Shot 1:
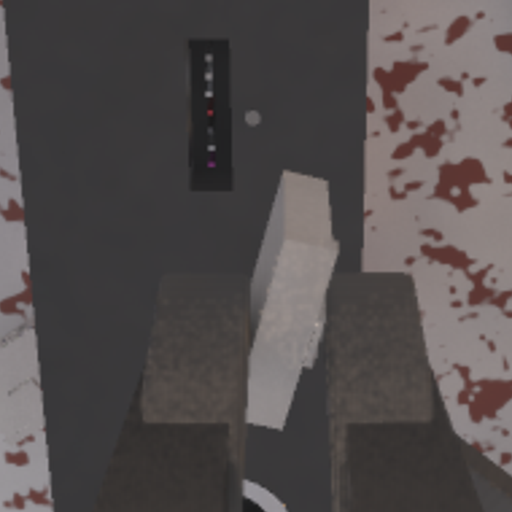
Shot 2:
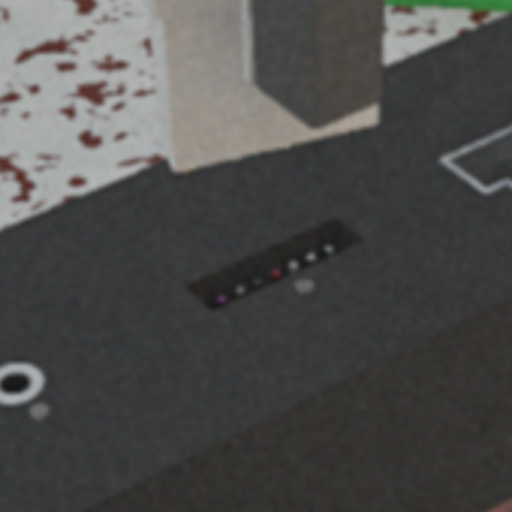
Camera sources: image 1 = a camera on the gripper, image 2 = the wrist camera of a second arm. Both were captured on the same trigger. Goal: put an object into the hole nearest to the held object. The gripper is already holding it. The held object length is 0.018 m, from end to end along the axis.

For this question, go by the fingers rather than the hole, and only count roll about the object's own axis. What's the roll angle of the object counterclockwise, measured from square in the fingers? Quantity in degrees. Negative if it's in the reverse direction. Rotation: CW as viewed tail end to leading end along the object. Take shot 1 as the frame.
-14.9
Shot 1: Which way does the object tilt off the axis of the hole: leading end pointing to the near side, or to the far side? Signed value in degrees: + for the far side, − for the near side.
0.1
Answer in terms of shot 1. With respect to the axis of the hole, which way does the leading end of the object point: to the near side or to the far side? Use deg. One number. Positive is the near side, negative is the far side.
-0.1
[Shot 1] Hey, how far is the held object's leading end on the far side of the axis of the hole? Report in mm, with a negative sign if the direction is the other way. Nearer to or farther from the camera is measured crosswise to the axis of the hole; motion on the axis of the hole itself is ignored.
6
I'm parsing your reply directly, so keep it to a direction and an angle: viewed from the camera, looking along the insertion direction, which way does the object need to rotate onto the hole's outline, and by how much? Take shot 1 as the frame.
counterclockwise 14.9°
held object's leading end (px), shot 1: [281, 253]
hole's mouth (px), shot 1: [209, 117]
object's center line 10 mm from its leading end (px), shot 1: [282, 297]
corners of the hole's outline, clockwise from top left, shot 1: [184, 39], [229, 38], [232, 191], [190, 191]
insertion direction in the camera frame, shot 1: [0.00, -0.43, 0.90]
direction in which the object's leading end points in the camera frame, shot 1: [-0.01, -0.43, 0.90]
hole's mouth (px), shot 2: [275, 262]
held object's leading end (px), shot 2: [268, 136]
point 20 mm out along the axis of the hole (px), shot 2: [272, 109]
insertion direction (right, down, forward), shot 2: [0.07, 0.65, 0.75]
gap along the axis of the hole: 25 mm
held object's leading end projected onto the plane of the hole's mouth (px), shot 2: [273, 329]
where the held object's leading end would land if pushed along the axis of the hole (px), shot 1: [282, 164]
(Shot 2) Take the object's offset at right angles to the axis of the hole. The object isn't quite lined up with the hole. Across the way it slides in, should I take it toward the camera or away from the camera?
away
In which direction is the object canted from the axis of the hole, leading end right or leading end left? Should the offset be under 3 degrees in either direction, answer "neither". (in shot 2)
neither
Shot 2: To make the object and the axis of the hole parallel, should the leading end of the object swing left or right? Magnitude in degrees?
0.3 degrees right
